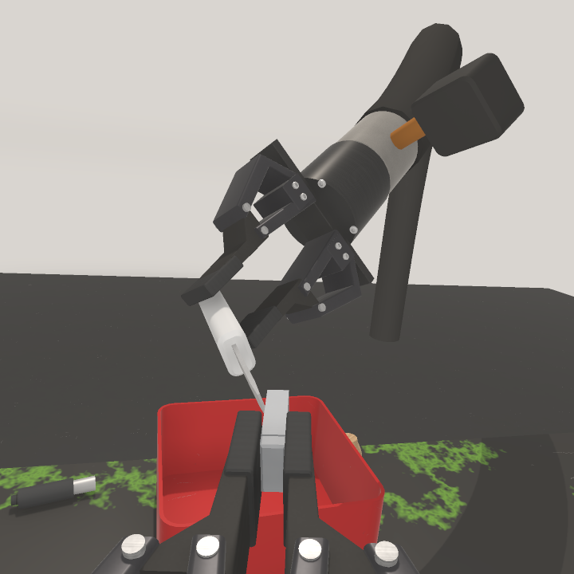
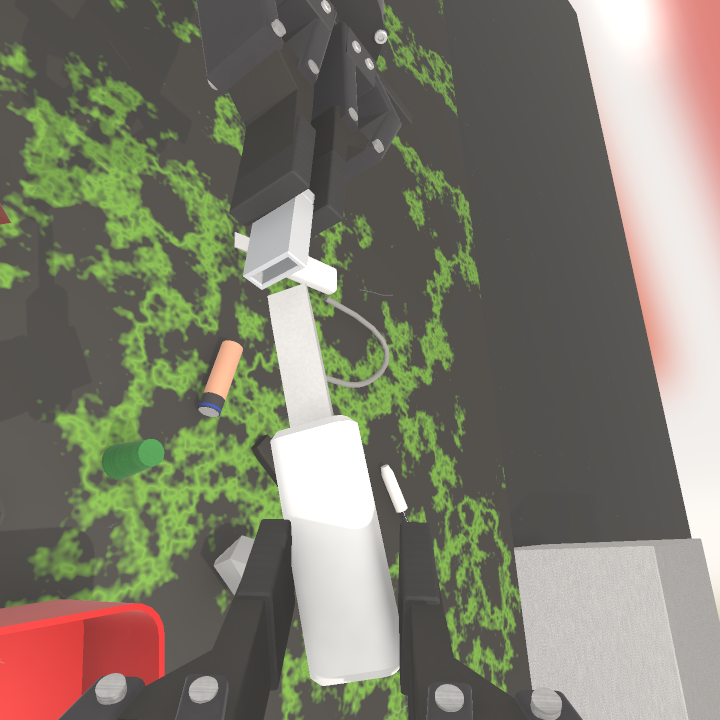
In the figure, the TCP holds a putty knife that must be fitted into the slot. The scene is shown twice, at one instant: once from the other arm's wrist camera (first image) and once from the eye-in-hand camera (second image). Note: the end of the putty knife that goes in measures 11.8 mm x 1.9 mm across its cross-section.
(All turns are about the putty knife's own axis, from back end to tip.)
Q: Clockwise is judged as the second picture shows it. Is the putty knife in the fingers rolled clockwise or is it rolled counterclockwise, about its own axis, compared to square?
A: counterclockwise
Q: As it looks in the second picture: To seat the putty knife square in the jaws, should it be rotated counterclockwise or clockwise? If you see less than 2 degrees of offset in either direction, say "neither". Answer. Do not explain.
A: clockwise
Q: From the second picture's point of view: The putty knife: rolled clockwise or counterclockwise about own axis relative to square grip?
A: counterclockwise
